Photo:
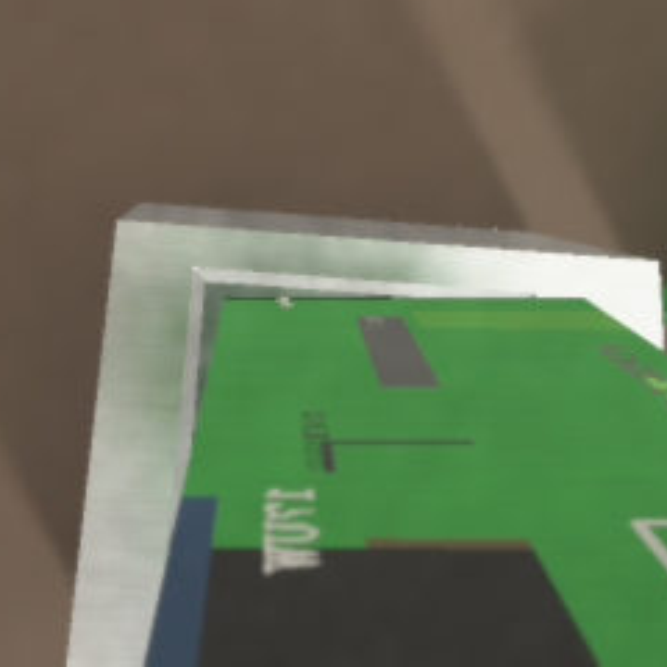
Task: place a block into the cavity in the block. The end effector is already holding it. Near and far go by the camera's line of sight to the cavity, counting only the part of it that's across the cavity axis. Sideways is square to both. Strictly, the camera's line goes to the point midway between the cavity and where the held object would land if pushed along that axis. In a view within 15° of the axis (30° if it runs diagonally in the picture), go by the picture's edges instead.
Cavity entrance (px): (358, 480)
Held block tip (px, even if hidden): (410, 499)
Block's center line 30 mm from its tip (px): (458, 640)
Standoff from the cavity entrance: 20.9 mm
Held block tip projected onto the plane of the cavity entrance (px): (379, 448)
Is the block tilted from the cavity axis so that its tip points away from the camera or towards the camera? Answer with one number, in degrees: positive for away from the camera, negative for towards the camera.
-1
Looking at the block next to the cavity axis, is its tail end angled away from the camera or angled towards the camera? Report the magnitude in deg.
Away, 1 degree
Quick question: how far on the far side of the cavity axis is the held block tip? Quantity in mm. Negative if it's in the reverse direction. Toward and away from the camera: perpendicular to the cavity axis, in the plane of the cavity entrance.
-1.7
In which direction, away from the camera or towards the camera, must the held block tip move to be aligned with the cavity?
Away
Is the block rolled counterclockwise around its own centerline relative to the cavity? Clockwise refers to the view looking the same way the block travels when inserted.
Yes
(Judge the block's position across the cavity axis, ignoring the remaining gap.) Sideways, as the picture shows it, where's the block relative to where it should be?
Too far right
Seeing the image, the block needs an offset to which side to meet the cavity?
The left
